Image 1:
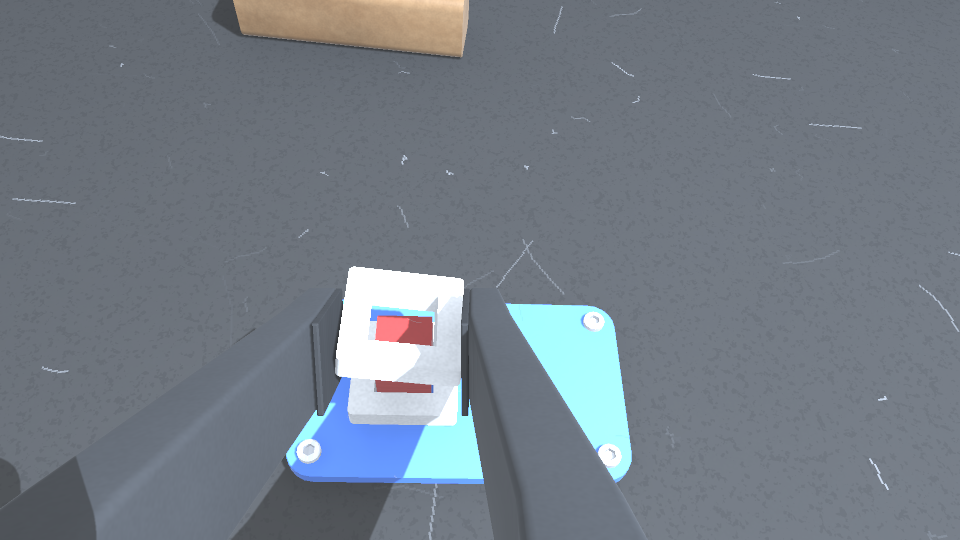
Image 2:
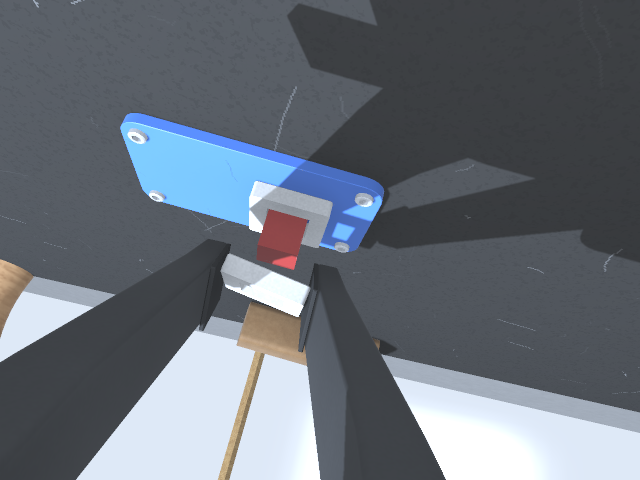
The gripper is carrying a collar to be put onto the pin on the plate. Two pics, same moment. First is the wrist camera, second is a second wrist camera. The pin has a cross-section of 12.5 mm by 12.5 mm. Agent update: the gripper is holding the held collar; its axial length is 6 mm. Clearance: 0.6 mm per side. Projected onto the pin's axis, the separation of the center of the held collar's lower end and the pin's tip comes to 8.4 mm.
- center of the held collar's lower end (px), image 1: [401, 333]
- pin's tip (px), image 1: [403, 339]
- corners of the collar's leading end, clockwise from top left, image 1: [348, 283], [460, 295], [459, 388], [334, 376]
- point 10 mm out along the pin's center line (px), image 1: [401, 315]
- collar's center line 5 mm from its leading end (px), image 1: [403, 318]
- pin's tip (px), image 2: [276, 257]
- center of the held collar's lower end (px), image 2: [269, 278]
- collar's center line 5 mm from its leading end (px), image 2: [262, 294]
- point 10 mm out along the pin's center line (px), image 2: [267, 287]
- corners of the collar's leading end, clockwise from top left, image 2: [227, 252], [311, 286], [304, 301], [233, 271]
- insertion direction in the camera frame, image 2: [0.23, -0.88, 0.42]
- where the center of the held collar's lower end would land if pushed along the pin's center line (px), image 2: [276, 253]
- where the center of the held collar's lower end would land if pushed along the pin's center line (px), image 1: [402, 353]
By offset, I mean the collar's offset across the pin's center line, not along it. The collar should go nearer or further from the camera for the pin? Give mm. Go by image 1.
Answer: Further, 3.4 mm.
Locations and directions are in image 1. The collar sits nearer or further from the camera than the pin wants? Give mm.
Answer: Nearer, 3.4 mm.
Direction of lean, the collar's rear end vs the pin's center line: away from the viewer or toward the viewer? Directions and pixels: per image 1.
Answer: away
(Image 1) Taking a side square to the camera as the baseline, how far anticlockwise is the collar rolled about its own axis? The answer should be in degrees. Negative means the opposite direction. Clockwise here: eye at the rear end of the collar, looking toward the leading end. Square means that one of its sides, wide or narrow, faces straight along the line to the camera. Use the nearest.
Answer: 4
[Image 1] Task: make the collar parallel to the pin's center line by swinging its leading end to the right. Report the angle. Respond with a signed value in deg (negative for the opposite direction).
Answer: 8
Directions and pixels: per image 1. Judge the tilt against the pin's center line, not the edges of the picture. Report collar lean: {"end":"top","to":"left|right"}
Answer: {"end":"top","to":"right"}
